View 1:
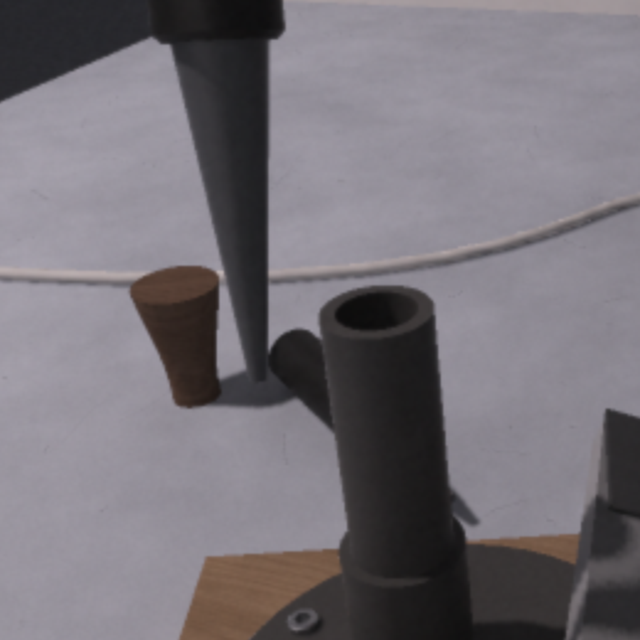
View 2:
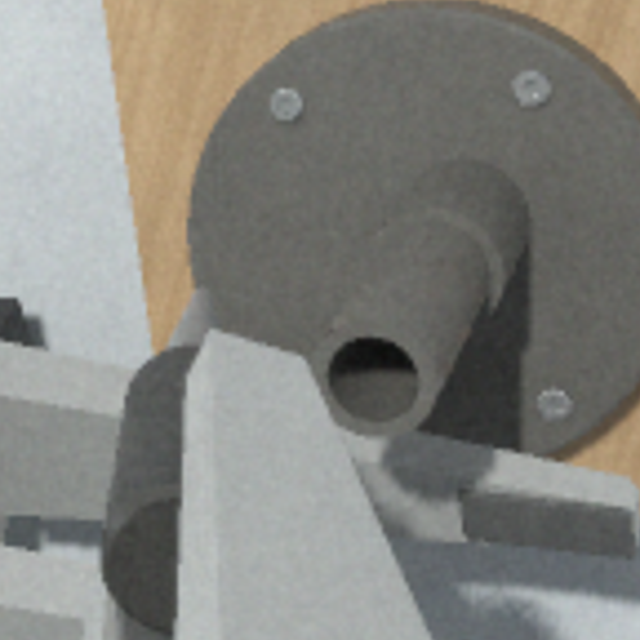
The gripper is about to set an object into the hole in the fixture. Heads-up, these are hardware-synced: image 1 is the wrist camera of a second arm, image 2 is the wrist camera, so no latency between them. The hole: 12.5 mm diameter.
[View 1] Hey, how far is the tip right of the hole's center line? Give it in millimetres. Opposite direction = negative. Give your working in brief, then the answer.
Tip at [258, 379], hole at [376, 310]
Gap along the axis ≈ 2.1 mm
Pushed straight in, it lands at [260, 393]
Its miss has a component of 125.6 px left
Scale that way ≈ 7.28 px/mm
Offset = 125.6 / 7.28 = 17.3 mm
Answer: -17.3
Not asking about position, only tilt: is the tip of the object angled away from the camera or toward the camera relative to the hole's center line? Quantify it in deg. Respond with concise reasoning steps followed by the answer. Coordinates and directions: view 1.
If it were straight, the object would be seen about 60° from end-on
It's seen about 75° from end-on
Its tail end leans 75 - 60 = 15° away from the camera, so its tip points toward the camera
Answer: 15° toward
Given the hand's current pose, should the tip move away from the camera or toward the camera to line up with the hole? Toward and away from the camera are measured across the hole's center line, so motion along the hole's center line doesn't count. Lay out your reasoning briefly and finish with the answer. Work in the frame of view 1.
View 1: tip at [258, 379], hole at [376, 310]
View 2: tip at [201, 295], hole at [373, 379]
Let g be the gap along the axis, d the offset away from view 1's camera, and s the offset to the right in view 1
s ≈ -17.3 mm
In view 1 it looks -7.3 mm out along the axis: 0.89 g + 0.46 d + 0.03 s = -7.3
In view 2 it looks 1.4 mm out along the axis: 0.42 g - 0.62 d + 0.66 s = 1.4
Solving: g = 2.3 mm, d = -19.1 mm
Answer: Away
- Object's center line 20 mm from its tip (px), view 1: [241, 228]
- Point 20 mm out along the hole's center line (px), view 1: [362, 186]
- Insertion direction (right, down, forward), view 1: [0.02, 0.89, 0.46]
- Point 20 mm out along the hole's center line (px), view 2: [339, 438]
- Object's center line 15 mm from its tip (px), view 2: [199, 330]
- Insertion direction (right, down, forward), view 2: [0.36, -0.36, 0.86]
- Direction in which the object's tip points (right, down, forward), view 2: [0.11, -0.33, 0.94]
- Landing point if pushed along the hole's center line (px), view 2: [205, 290]
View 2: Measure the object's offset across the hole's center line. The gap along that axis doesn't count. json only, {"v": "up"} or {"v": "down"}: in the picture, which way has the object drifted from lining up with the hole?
{"v": "up"}
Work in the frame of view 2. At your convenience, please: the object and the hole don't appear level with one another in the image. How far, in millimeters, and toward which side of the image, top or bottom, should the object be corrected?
Toward the bottom, 9.6 mm
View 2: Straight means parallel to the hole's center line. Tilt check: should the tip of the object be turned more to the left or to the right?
right
